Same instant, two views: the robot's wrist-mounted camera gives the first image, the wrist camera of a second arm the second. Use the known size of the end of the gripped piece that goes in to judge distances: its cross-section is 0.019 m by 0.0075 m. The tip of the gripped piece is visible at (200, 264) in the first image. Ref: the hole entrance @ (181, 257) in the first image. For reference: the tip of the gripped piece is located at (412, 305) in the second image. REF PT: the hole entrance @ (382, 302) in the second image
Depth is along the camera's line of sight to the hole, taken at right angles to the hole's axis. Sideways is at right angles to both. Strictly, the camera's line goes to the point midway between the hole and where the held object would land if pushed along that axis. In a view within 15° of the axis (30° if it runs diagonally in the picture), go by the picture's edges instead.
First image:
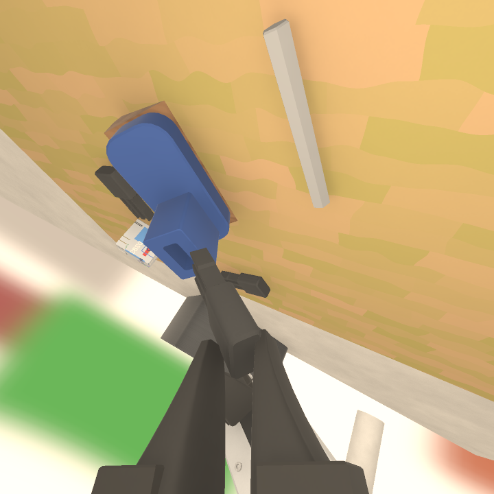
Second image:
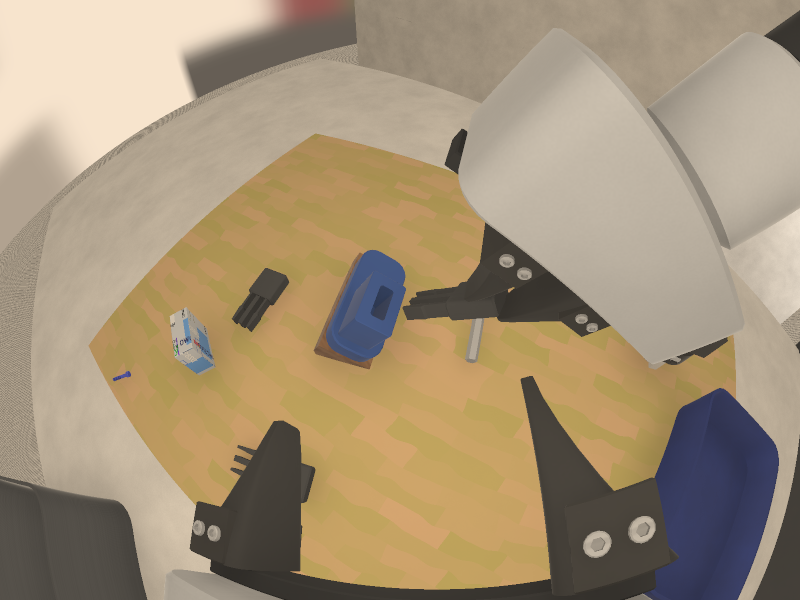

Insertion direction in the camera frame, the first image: [0.00, -0.73, 0.68]

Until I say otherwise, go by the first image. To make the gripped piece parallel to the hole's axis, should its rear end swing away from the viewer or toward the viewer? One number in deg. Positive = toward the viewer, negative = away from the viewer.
-17

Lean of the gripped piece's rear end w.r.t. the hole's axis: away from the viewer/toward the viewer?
Toward
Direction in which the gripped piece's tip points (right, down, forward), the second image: [-0.80, 0.10, 0.59]
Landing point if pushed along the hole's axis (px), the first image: (203, 249)
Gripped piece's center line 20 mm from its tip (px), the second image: (445, 301)
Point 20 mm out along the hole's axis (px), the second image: (399, 287)

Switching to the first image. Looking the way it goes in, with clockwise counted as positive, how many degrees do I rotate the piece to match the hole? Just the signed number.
-26

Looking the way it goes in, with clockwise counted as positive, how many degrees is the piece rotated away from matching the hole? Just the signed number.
+26

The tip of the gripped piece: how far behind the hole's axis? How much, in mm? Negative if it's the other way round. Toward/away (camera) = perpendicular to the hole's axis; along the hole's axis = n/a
-9

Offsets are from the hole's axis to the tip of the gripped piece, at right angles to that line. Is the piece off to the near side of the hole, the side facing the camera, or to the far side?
near

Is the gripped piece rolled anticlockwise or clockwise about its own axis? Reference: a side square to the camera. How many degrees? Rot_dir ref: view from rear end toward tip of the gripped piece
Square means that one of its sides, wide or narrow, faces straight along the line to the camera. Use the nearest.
13° clockwise

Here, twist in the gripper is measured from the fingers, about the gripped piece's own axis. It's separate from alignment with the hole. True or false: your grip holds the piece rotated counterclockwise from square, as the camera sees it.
False
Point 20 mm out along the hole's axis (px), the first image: (173, 291)

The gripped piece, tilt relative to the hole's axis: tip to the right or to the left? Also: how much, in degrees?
21° left

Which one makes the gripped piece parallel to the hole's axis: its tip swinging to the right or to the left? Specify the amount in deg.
21° right
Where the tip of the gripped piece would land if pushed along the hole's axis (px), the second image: (403, 311)
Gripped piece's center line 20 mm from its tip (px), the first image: (215, 294)
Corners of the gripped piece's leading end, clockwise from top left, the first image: (189, 252), (206, 247), (210, 275), (194, 280)
